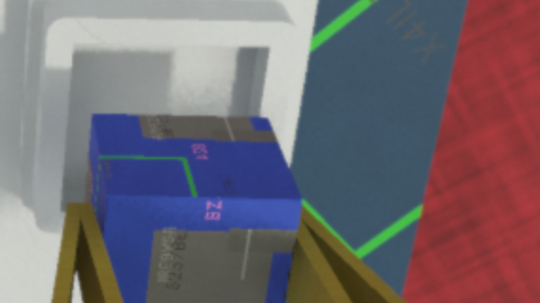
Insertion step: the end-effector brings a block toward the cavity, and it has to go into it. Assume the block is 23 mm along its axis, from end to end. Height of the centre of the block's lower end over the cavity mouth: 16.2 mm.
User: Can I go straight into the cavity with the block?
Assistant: Yes. It's lined up and straight, so slide it straight in.

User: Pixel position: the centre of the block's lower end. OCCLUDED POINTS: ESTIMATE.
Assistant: (170, 190)

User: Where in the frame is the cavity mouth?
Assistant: (161, 132)

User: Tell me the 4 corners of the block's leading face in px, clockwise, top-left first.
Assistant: (91, 112), (267, 116), (244, 265), (78, 261)

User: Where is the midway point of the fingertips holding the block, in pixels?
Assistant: (180, 226)

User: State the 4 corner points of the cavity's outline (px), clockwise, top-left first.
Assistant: (73, 43), (270, 46), (244, 216), (60, 212)

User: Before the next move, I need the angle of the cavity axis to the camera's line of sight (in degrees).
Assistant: 28°

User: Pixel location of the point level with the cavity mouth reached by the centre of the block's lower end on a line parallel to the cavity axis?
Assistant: (156, 138)
